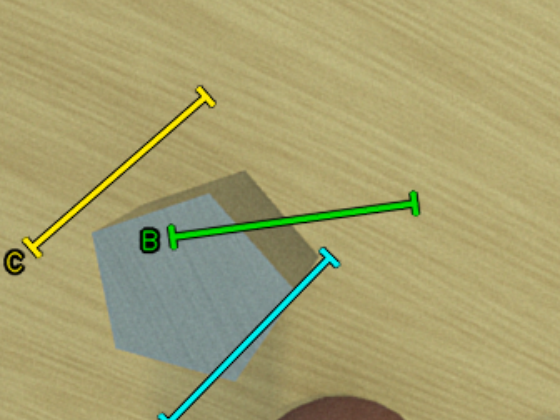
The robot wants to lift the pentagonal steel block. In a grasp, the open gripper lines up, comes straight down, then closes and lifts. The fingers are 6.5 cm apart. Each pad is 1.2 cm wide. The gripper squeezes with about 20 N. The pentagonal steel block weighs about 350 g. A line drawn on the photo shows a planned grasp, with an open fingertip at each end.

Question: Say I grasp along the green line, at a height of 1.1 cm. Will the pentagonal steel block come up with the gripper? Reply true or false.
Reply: false
